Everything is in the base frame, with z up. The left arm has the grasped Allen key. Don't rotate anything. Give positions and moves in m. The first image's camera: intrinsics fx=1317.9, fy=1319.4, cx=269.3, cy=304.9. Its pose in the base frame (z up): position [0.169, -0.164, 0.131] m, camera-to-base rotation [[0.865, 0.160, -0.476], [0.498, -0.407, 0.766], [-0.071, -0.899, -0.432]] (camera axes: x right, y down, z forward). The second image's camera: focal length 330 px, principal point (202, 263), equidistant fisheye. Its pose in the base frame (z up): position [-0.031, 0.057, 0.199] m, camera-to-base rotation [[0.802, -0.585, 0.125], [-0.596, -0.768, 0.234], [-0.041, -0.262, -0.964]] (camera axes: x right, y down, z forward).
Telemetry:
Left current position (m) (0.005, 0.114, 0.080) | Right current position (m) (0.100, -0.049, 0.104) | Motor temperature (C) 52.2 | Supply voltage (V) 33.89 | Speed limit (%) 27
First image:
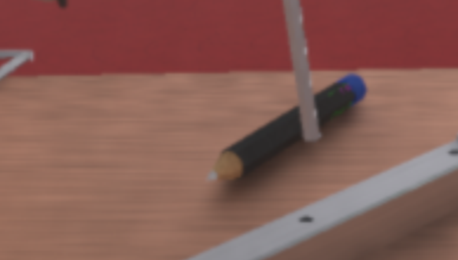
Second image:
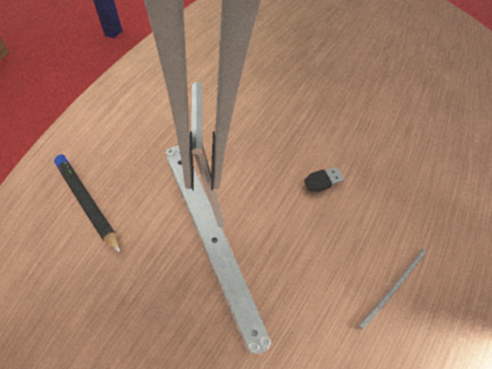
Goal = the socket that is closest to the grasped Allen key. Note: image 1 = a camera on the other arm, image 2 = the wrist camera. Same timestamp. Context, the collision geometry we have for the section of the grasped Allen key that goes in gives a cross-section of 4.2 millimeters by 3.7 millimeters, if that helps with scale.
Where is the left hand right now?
(0.005, 0.114, 0.080)

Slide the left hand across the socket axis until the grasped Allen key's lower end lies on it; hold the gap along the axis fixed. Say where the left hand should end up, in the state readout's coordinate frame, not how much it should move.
(0.001, 0.115, 0.080)

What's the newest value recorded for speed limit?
27%
